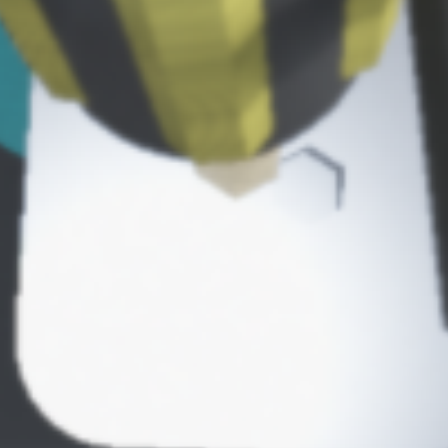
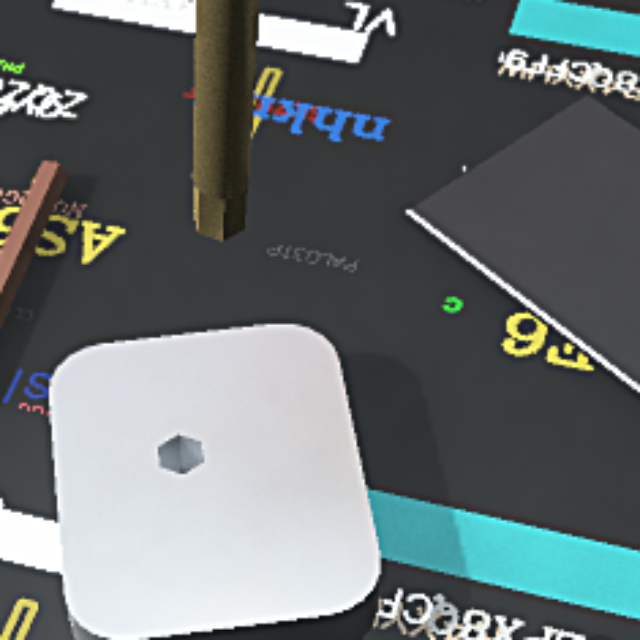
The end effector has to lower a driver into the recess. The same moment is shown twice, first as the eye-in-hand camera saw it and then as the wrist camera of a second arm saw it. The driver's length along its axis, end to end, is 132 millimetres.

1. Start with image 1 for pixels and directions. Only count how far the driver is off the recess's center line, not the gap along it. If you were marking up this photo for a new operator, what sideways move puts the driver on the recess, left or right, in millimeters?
Right, 9.9 mm

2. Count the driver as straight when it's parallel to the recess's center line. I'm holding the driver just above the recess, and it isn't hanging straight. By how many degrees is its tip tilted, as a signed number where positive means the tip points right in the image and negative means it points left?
4°

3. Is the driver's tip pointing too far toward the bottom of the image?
Yes

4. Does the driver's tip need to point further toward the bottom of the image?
No

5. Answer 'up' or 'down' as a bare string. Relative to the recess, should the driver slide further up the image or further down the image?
up

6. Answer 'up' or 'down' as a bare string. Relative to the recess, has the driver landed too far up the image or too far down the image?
down

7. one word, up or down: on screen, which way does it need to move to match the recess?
up
